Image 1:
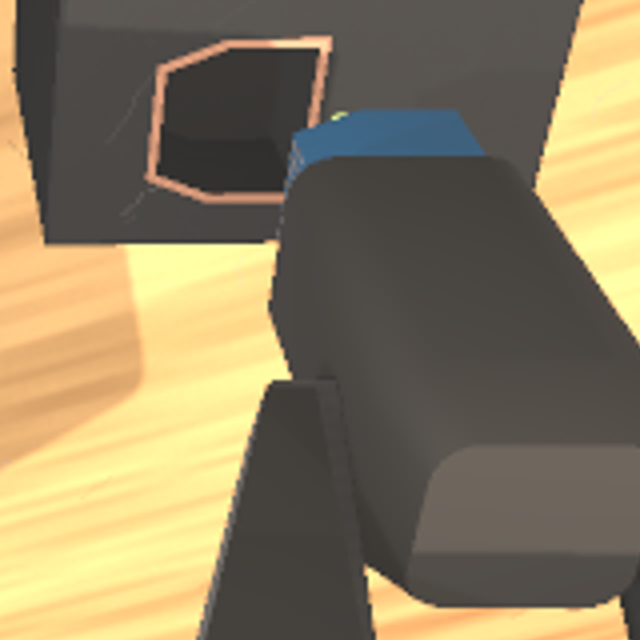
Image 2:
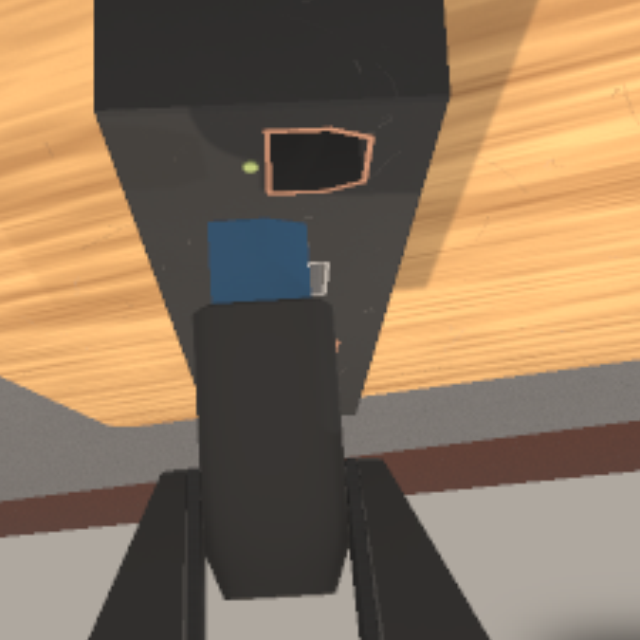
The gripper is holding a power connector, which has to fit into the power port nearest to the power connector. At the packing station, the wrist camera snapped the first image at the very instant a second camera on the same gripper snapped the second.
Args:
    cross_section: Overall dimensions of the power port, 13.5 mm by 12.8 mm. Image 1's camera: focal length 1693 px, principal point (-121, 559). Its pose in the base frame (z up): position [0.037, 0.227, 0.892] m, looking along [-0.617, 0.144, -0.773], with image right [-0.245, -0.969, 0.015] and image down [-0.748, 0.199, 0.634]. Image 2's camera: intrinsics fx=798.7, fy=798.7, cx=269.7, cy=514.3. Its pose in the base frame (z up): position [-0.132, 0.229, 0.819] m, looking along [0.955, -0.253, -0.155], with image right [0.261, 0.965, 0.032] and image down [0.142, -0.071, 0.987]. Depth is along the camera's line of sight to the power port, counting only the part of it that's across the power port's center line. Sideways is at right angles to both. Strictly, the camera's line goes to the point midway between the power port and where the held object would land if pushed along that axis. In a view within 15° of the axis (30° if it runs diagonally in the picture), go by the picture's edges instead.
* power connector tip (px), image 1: (361, 186)
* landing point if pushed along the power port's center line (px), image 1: (331, 125)
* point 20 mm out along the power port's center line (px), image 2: (324, 301)
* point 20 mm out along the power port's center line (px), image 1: (280, 235)
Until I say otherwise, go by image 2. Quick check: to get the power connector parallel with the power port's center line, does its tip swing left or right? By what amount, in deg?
right, 1°
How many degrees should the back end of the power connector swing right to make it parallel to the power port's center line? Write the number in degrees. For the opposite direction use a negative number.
-1
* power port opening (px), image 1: (234, 123)
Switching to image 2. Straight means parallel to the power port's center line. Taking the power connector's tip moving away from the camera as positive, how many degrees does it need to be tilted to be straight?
2°
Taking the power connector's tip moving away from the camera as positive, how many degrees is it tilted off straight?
-2°
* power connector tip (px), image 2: (258, 241)
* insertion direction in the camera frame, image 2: [-0.03, -0.99, 0.16]
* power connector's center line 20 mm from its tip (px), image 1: (421, 305)
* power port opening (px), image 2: (317, 162)
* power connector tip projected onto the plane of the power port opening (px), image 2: (255, 163)
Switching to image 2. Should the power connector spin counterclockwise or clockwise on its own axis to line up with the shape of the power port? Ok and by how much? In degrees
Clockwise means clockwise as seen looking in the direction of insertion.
0°
